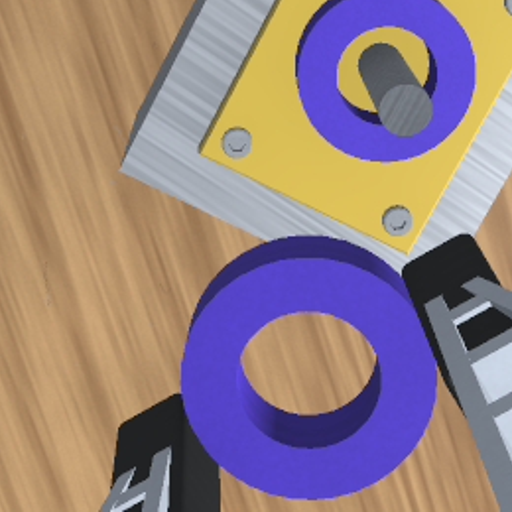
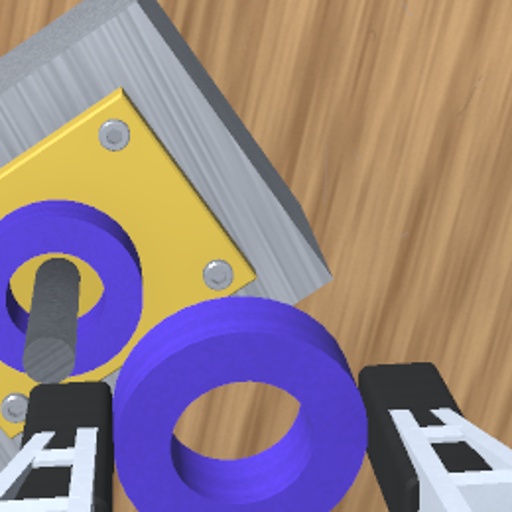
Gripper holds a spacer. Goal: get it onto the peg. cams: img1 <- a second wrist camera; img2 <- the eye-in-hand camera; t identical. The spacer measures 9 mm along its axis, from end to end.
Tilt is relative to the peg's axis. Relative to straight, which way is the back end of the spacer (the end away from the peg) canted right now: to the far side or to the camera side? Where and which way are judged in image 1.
Camera side
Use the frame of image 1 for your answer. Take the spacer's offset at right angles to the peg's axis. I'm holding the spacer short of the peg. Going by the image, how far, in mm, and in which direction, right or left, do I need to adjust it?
23 mm, right
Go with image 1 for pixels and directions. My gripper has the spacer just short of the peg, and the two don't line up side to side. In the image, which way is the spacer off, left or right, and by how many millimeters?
Left, 23 mm
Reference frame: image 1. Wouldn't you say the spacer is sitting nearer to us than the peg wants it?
No
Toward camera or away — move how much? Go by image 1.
17 mm toward the camera.
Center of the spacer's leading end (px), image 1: (308, 350)
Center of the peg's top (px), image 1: (405, 110)
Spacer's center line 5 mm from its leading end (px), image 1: (308, 367)
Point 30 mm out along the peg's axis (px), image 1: (438, 169)
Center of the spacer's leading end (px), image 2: (233, 402)
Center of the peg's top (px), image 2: (48, 361)
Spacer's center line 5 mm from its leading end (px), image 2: (238, 425)
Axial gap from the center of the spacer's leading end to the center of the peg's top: 35 mm
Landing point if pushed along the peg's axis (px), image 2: (211, 288)
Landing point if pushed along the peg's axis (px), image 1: (294, 249)
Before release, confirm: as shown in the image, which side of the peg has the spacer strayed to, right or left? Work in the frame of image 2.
Right
